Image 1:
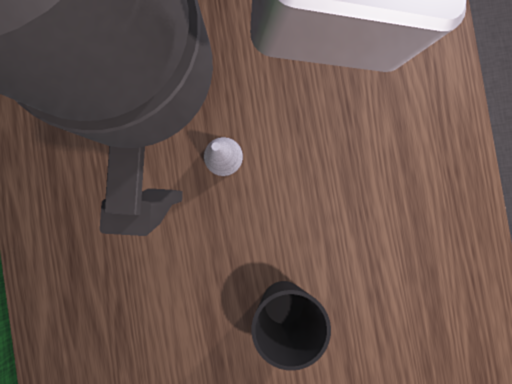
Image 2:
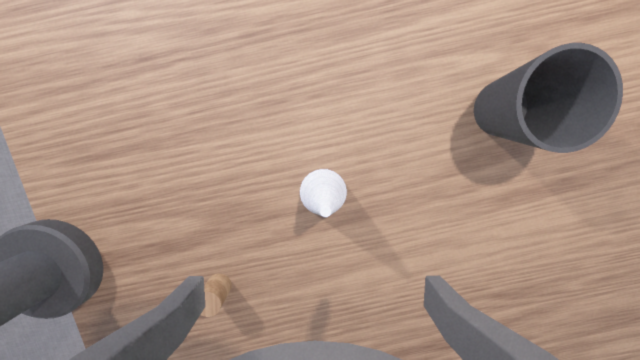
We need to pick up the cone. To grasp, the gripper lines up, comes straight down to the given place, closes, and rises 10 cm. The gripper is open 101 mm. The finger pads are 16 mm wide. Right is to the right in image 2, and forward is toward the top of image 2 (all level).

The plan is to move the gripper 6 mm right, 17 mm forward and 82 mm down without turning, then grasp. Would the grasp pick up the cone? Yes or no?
Yes

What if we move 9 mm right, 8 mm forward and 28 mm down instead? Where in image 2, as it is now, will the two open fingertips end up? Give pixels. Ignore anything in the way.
(239, 251) and (423, 251)

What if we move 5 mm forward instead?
(203, 282) and (425, 282)

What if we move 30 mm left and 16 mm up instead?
(115, 314) and (365, 313)

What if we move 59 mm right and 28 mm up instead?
(339, 331) and (610, 330)

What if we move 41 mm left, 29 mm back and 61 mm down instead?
(180, 284) and (330, 284)

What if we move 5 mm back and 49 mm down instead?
(234, 257) and (395, 257)

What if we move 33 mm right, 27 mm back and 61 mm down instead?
(289, 280) and (438, 280)

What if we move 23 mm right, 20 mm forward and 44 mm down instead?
(268, 221) and (437, 221)
